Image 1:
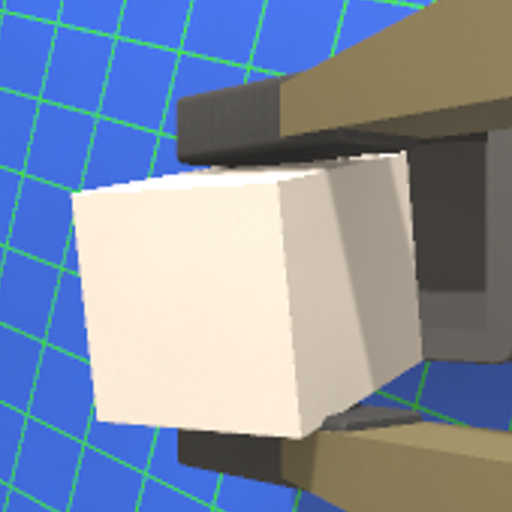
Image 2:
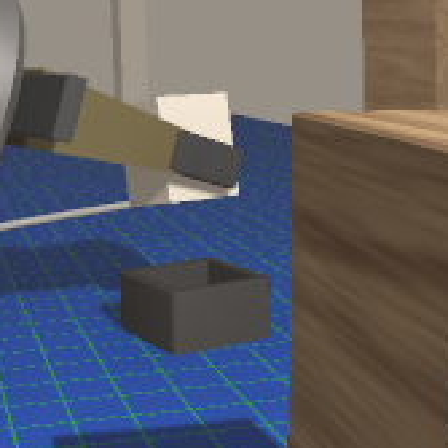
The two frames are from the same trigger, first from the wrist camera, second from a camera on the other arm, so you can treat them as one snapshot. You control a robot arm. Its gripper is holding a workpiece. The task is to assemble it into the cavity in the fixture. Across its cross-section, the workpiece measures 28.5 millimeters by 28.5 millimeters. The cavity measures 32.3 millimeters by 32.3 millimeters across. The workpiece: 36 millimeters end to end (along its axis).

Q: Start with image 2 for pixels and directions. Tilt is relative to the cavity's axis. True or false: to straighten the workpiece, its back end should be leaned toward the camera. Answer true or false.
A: true

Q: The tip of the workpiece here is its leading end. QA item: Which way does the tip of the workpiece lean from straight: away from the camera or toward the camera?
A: The tip leans 9° toward the camera.

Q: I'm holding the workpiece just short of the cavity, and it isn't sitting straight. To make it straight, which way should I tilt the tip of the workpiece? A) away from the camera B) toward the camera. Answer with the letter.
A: A

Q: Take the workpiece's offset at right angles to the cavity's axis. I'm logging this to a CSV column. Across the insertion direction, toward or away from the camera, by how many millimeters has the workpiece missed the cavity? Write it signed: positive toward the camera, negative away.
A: -3.6

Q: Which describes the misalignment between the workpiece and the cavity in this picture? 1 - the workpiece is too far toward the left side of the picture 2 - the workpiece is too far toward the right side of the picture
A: 1

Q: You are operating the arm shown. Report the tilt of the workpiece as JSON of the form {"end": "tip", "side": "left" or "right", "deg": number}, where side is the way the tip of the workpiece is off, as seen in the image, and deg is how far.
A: {"end": "tip", "side": "right", "deg": 6}

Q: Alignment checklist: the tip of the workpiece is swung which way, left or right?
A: right

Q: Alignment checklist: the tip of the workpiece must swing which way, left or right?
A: left
